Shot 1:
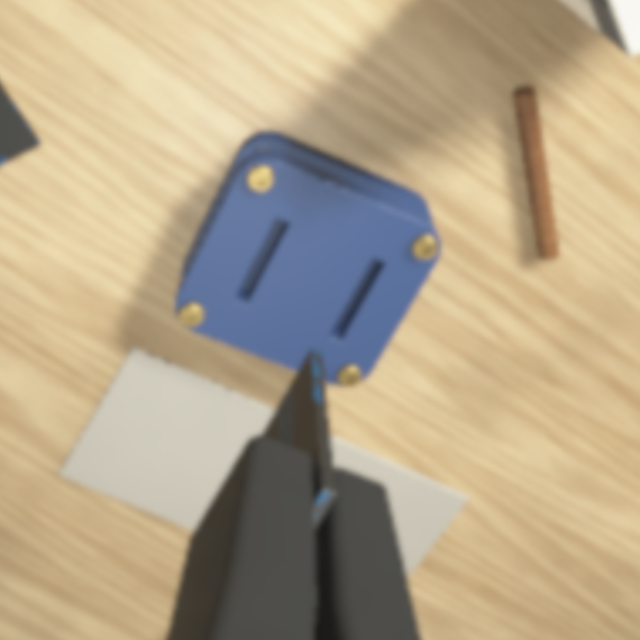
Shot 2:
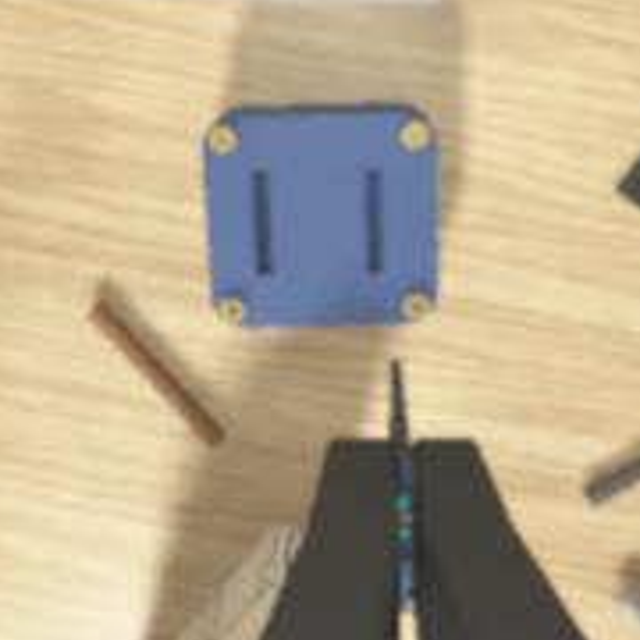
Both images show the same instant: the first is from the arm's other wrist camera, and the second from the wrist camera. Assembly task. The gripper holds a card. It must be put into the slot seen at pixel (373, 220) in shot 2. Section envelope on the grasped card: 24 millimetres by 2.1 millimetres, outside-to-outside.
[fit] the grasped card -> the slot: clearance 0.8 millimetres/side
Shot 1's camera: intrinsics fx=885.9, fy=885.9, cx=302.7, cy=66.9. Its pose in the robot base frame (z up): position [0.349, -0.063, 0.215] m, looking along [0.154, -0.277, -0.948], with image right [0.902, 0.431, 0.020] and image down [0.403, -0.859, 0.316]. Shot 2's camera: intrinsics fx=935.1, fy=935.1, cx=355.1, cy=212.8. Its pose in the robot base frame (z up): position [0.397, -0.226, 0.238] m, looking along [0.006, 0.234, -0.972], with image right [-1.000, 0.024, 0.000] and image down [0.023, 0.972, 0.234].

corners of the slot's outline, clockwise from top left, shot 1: [276, 217], [289, 223], [247, 304], [234, 298]
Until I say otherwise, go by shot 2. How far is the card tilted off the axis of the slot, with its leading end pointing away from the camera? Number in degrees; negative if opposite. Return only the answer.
-2.6
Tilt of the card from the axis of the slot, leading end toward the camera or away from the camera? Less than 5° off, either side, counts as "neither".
neither
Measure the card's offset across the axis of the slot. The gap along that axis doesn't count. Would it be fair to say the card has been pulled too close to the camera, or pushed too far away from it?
pushed
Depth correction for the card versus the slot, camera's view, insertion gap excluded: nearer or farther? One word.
nearer
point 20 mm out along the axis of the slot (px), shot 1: [259, 307]
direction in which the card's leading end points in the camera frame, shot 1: [-0.04, -0.28, 0.96]
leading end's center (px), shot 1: [284, 405]
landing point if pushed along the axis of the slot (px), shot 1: [284, 203]
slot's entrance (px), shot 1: [261, 261]
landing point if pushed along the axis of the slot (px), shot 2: [382, 288]
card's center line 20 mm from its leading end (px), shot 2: [400, 490]
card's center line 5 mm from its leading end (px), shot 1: [284, 424]
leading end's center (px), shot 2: [394, 424]
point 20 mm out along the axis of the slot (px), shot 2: [375, 242]
